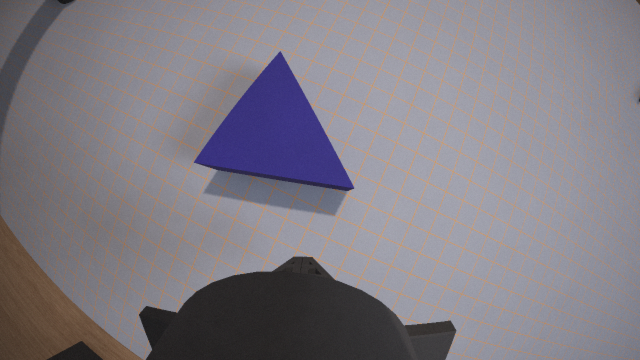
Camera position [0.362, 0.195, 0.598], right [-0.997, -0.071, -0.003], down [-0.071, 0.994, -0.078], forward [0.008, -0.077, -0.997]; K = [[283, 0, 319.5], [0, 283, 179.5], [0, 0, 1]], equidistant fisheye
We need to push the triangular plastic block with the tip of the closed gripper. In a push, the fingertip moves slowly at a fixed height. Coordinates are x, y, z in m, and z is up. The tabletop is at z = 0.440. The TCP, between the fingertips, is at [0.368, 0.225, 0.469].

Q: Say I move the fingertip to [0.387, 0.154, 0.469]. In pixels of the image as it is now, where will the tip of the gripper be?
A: [275, 112]

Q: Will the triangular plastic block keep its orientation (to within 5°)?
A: No
